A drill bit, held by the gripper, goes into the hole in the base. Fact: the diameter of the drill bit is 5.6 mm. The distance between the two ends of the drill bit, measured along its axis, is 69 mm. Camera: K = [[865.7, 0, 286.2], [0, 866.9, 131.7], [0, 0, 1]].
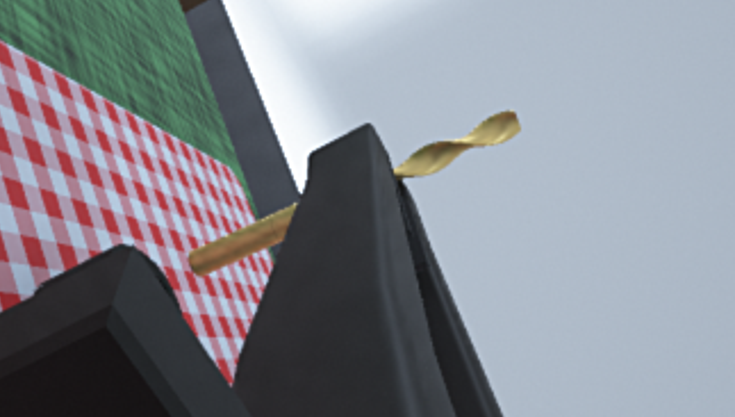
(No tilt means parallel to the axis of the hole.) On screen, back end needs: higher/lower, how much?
Higher, 2°
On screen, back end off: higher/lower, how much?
Lower, 2°
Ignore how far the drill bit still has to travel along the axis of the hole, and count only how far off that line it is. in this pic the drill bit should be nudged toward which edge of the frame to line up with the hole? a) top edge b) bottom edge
b
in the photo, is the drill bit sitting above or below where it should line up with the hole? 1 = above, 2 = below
1
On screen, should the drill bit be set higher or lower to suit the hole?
lower
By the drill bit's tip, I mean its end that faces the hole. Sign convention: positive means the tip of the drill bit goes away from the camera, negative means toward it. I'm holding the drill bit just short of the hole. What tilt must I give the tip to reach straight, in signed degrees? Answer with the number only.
2
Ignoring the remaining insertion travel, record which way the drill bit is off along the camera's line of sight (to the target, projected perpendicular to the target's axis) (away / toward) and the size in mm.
Away, 3.9 mm
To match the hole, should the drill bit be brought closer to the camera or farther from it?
Closer
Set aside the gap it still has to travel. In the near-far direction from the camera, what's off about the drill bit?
It's too far from the camera.
